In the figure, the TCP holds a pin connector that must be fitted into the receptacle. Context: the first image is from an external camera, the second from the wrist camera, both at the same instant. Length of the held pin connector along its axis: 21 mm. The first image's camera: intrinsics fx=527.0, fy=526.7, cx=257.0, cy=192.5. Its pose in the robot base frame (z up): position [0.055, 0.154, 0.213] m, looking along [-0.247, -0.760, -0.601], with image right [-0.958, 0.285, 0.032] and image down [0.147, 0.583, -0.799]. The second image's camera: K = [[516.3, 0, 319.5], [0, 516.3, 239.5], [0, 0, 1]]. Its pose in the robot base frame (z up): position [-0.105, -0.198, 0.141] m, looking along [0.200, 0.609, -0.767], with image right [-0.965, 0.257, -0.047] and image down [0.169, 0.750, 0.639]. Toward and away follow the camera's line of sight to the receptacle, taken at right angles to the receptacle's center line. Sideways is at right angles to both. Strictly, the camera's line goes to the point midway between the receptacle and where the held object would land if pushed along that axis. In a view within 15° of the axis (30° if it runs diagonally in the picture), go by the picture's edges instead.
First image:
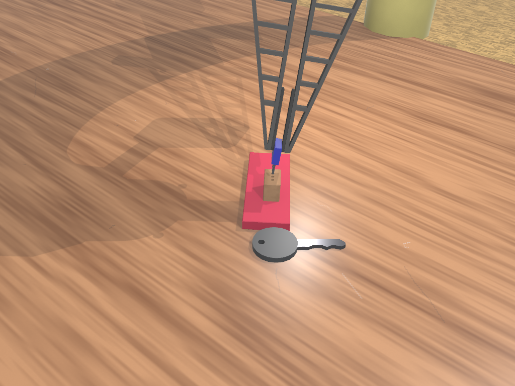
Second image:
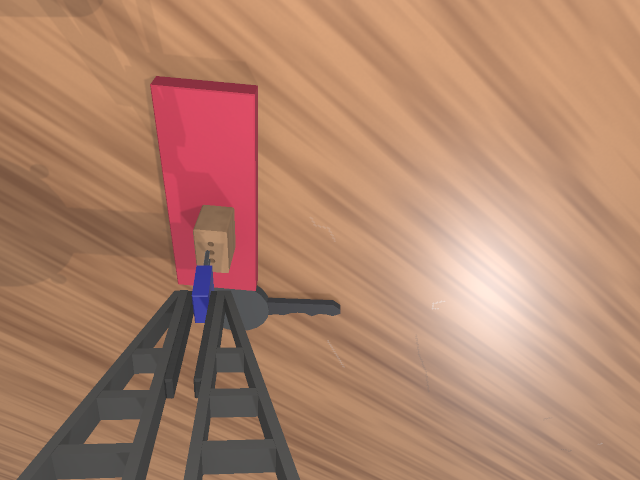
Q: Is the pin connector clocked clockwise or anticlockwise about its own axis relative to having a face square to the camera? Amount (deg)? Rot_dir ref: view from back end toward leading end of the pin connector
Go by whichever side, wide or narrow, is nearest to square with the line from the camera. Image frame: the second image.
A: Anticlockwise, 9.1°
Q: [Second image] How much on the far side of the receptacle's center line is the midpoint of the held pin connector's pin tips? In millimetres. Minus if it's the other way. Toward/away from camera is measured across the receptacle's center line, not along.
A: -0.6
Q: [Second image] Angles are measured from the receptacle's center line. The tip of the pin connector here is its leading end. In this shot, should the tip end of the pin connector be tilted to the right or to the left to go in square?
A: It should be tilted to the right.
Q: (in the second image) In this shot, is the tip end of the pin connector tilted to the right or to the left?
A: It's tilted to the left.
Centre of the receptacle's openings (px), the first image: (272, 176)
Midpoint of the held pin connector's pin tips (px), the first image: (272, 170)
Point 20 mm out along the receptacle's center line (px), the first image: (274, 149)
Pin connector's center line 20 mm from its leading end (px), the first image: (278, 143)
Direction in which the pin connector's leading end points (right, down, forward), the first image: [-0.15, 0.78, 0.60]
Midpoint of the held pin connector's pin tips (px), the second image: (208, 260)
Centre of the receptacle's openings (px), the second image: (211, 252)
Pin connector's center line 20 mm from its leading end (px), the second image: (201, 308)
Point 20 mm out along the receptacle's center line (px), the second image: (196, 298)
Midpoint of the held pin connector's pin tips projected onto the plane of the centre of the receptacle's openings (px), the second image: (211, 251)
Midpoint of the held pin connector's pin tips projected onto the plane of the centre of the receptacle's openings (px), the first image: (272, 175)
